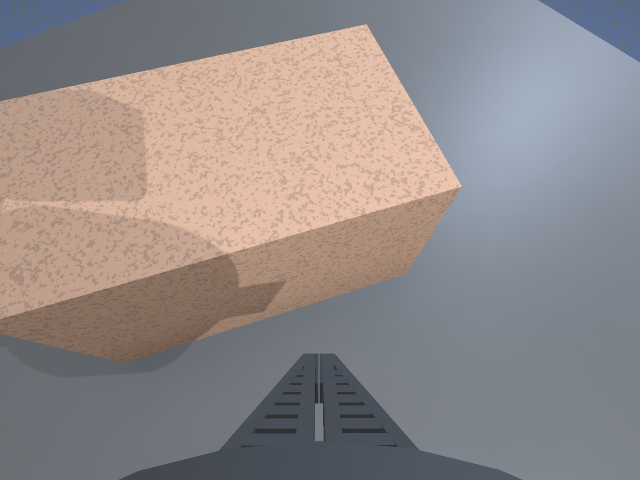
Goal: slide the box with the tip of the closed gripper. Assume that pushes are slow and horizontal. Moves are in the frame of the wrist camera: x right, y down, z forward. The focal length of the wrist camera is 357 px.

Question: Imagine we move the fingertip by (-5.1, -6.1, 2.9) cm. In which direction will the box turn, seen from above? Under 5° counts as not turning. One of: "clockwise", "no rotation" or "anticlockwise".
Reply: clockwise
